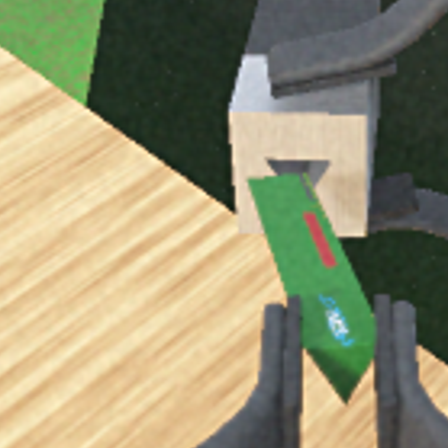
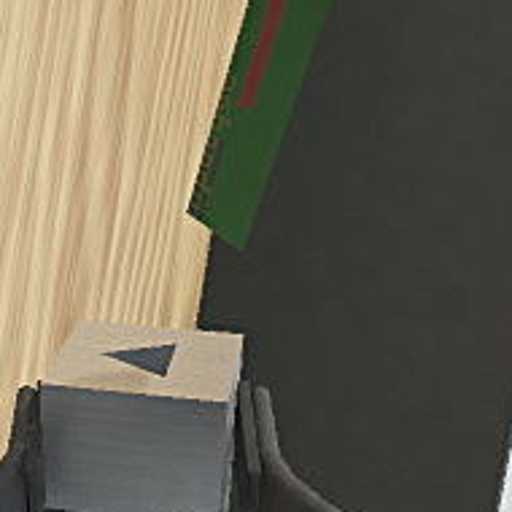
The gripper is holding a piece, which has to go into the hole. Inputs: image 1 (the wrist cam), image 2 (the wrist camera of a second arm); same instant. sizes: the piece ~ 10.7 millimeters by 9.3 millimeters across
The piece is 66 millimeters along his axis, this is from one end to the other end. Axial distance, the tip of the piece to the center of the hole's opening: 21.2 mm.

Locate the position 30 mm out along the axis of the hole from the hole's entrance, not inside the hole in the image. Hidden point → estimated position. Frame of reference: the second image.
x=154, y=162
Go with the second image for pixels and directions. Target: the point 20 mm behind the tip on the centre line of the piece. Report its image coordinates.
x=268, y=100
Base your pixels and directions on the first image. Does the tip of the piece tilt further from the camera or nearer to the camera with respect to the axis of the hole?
Further
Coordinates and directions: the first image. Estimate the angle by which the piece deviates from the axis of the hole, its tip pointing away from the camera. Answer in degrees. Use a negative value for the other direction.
16
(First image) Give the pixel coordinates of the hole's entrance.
x=299, y=176
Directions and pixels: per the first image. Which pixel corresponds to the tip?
x=277, y=192
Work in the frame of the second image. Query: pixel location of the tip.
x=226, y=226
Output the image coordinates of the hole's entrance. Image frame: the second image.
x=147, y=357
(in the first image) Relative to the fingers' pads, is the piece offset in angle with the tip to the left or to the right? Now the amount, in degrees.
10° left
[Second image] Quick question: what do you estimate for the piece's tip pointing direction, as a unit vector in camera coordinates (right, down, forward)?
[-0.19, 0.67, 0.72]
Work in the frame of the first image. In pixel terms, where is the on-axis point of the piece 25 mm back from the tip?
x=298, y=246
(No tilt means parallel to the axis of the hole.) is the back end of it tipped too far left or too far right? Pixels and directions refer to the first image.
right
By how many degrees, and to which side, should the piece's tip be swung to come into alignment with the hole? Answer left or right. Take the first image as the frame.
12 degrees, right
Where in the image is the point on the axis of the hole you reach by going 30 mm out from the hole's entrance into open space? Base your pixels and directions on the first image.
x=282, y=271
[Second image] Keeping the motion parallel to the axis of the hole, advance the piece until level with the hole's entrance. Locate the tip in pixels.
x=216, y=360
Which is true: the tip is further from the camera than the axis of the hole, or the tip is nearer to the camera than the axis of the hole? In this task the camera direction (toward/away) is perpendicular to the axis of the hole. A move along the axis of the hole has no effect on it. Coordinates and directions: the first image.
Nearer
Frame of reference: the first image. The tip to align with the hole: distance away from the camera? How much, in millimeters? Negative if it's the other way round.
10.2
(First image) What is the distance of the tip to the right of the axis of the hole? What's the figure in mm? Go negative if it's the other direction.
-3.5
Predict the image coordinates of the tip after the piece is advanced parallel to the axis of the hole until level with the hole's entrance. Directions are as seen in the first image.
x=290, y=128
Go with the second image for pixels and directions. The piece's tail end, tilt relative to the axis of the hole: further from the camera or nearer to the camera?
Nearer
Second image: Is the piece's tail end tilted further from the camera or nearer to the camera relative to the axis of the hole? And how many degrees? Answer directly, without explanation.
16° nearer
